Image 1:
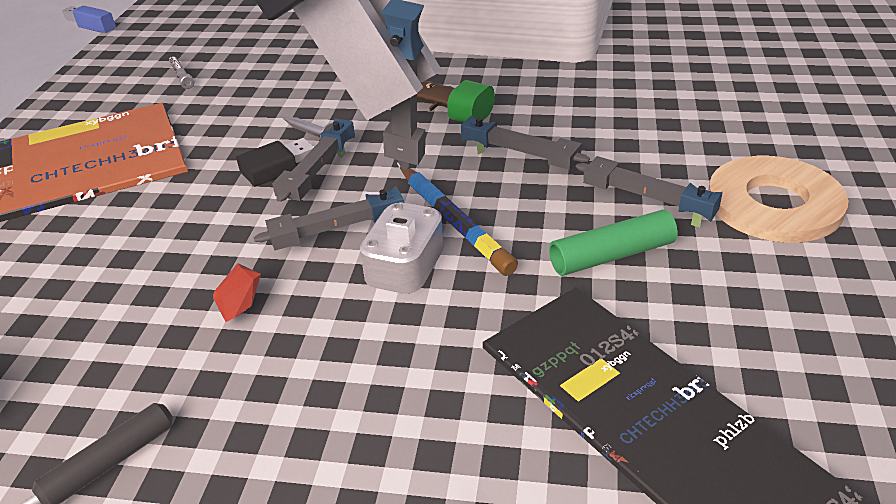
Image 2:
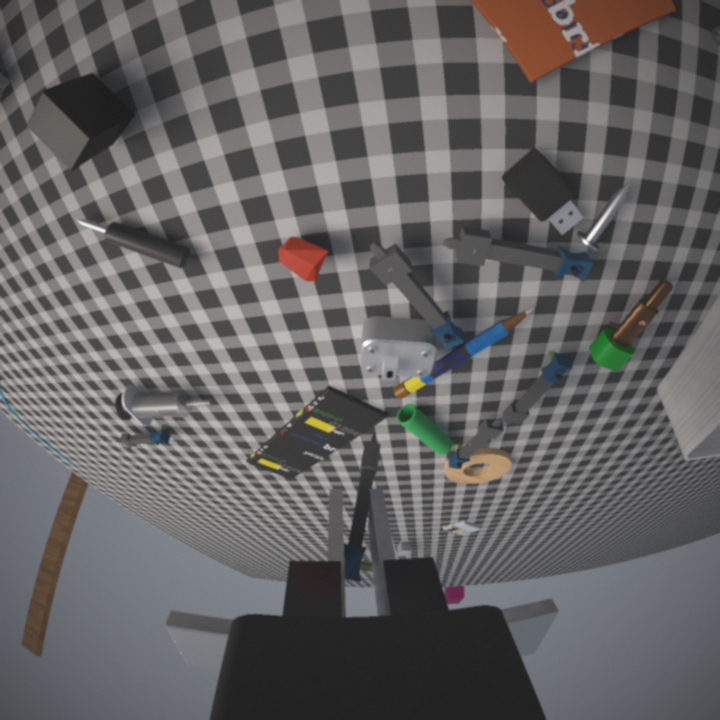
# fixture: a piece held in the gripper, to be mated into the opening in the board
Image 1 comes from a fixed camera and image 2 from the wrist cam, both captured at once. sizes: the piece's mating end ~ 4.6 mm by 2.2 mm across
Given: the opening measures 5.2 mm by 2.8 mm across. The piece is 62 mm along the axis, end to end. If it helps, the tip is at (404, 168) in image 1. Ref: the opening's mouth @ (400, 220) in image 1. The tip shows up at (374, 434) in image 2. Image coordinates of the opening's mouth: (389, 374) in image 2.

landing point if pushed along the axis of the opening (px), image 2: (376, 383)
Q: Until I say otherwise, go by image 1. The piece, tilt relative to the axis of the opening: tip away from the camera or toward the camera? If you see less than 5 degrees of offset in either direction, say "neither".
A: away
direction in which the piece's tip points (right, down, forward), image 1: [-0.03, 0.67, 0.74]
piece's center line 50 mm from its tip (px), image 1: (403, 44)
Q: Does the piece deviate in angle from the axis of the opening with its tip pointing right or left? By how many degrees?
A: left, 4 degrees
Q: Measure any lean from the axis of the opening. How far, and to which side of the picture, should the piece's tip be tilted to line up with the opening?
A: 4° to the right
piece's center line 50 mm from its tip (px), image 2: (354, 550)
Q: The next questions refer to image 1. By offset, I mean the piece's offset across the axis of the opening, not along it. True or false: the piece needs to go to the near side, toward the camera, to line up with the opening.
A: False
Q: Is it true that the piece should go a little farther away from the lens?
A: Yes
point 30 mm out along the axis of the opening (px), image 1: (392, 153)
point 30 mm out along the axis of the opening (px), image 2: (389, 430)
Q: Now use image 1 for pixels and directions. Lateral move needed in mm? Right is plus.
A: -3.7 mm
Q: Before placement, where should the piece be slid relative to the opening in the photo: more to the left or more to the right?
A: It should be slid more to the left.
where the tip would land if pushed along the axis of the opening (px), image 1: (411, 232)
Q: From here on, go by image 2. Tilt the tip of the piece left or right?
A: Left
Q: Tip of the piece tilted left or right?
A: Right
